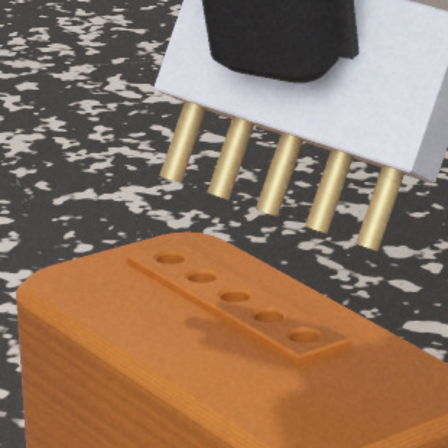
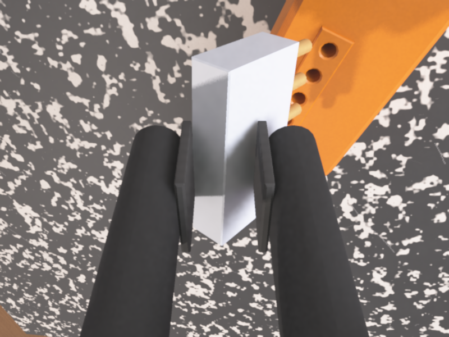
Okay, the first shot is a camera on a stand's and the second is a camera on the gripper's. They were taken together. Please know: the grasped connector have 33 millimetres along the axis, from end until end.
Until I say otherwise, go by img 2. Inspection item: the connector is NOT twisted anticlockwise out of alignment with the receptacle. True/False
False

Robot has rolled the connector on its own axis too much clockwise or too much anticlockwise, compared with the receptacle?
anticlockwise

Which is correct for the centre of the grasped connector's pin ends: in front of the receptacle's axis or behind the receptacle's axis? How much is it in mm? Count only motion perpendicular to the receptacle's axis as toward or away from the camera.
in front, 5.0 mm

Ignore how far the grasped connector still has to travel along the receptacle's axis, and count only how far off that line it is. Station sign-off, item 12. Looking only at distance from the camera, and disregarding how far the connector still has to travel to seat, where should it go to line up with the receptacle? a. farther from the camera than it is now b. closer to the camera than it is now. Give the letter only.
a

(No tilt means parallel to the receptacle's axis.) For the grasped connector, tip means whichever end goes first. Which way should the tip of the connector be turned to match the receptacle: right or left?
Left

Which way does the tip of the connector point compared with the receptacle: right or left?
Right

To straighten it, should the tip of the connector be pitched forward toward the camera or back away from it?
The tip should be pitched forward toward the camera.

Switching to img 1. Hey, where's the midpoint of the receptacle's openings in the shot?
[234, 294]

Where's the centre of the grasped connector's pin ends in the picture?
[266, 213]

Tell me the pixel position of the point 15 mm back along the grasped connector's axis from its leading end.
[301, 110]

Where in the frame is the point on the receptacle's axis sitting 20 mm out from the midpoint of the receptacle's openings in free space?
[234, 162]

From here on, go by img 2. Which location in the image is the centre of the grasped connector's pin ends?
[296, 108]

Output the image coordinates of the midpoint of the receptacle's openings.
[298, 99]

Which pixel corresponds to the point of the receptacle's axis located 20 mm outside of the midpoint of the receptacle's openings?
[293, 139]

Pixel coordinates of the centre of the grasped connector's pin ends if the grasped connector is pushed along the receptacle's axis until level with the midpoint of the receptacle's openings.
[299, 83]

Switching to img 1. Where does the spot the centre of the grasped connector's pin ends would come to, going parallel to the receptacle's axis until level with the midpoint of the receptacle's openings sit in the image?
[266, 301]

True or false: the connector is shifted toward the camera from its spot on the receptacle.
True

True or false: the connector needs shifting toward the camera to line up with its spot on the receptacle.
False
